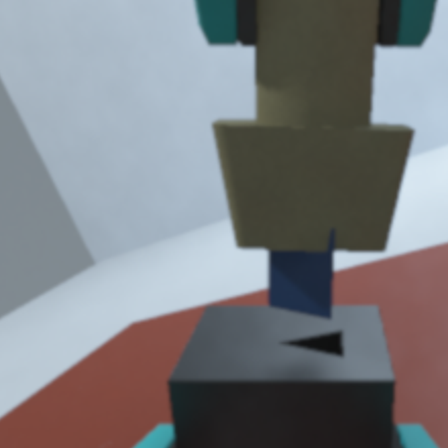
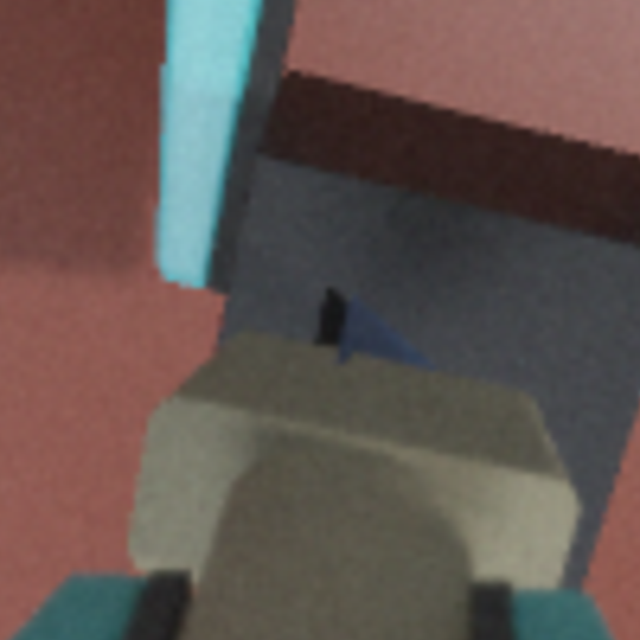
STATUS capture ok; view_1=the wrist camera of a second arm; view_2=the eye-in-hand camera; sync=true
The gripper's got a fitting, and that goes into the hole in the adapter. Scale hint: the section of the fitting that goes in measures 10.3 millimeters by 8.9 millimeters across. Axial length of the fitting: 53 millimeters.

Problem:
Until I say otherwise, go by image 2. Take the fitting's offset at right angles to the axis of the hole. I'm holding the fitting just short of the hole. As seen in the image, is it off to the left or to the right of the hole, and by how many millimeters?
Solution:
To the right, 2 mm
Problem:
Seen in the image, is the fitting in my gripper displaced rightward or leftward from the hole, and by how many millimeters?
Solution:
Rightward, 2 mm
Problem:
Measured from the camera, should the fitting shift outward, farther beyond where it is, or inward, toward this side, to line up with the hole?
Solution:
Outward
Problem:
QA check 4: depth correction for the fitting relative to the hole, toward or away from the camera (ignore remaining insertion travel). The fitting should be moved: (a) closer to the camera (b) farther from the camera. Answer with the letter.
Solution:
b
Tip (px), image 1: [309, 307]
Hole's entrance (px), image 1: [321, 343]
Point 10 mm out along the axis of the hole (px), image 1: [321, 277]
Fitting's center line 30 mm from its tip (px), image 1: [314, 70]
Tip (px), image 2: [382, 372]
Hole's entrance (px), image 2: [355, 366]
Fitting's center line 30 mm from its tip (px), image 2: [341, 577]
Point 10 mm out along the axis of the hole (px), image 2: [347, 423]
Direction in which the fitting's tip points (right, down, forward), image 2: [0.04, -0.43, 0.90]
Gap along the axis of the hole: 6 mm
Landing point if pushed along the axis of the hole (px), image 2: [386, 337]
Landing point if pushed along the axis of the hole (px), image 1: [310, 349]
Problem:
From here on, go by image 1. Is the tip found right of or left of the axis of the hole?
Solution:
Left
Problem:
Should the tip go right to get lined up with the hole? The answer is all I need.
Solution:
Yes
